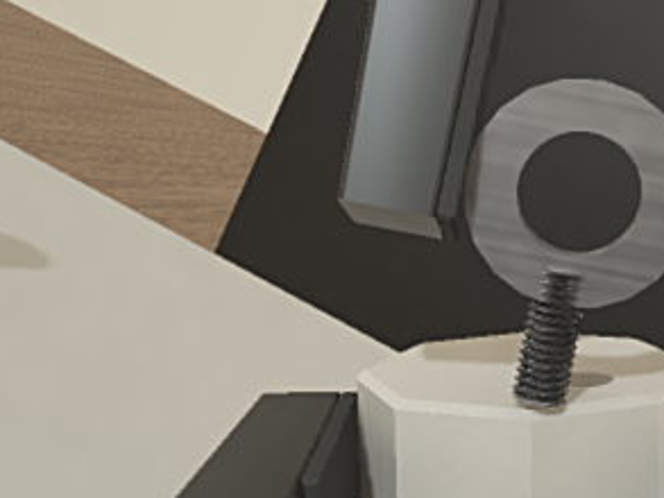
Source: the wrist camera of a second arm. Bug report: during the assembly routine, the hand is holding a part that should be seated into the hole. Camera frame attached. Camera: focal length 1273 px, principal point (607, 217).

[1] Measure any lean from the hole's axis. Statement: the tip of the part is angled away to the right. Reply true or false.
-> false

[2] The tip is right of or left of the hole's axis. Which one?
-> left

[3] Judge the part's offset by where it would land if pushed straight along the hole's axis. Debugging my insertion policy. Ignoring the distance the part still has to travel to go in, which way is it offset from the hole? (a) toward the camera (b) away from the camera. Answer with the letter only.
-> a

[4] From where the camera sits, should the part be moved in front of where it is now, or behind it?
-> behind
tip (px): (538, 399)
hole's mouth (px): (583, 379)
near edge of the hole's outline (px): (583, 387)
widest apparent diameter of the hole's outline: 62 px
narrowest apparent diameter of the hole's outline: 15 px
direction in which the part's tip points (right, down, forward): [-0.20, 0.97, 0.10]
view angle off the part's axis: 75°

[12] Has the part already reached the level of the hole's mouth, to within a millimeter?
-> yes
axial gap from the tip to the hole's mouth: 0.7 mm
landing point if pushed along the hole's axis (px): (538, 406)
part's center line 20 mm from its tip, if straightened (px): (535, 209)
